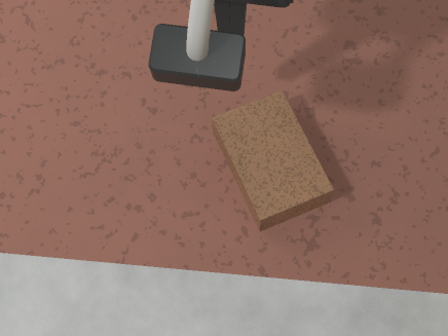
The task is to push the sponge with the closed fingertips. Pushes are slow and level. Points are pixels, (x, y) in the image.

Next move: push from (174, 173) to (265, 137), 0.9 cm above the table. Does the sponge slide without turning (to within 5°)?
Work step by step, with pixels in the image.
In the image, it goes mostly right.
The center of mass is at (271, 160).
The push's line passes above the center of mass.
Pushing right, above the center of mass, turns it clockwise.
Answer: No
